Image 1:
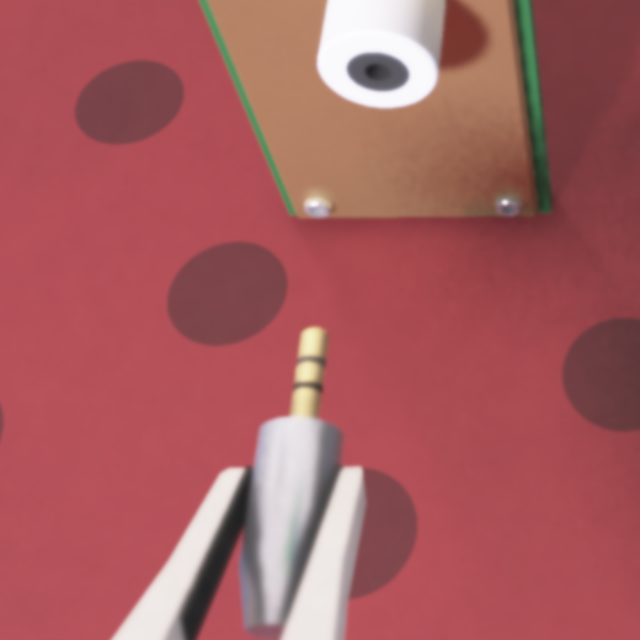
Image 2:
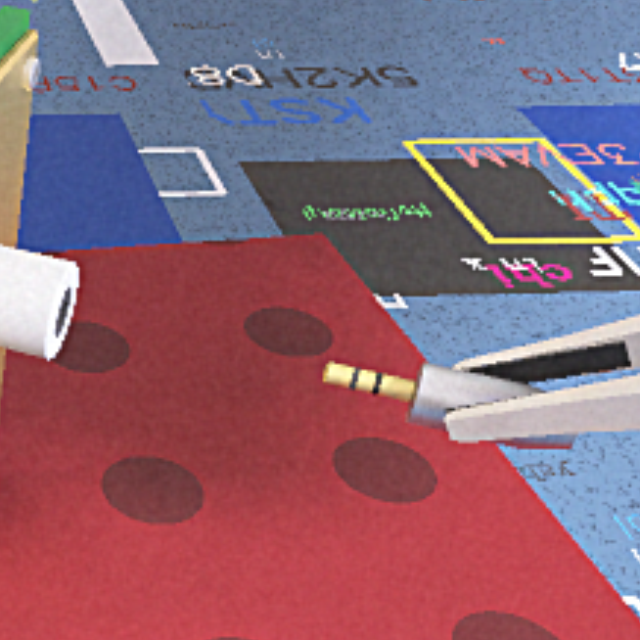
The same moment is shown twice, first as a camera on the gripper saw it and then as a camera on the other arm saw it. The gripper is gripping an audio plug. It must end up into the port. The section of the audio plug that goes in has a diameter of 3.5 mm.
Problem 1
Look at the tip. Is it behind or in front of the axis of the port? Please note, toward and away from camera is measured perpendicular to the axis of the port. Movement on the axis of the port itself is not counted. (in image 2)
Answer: In front
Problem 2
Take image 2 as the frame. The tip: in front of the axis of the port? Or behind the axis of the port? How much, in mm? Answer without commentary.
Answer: In front, 3.7 mm
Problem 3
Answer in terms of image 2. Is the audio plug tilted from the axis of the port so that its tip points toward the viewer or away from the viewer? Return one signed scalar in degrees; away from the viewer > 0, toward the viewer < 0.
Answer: 0
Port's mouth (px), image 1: (378, 72)
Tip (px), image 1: (316, 331)
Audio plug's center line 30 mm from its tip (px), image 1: (284, 565)
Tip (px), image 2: (324, 372)
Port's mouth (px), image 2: (63, 311)
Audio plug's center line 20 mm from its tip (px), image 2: (454, 401)
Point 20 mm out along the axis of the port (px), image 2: (174, 339)
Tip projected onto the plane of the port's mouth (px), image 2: (60, 306)
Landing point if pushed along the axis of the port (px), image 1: (357, 60)
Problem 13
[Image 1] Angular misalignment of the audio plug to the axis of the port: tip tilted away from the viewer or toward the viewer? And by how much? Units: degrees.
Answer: Away, 1°
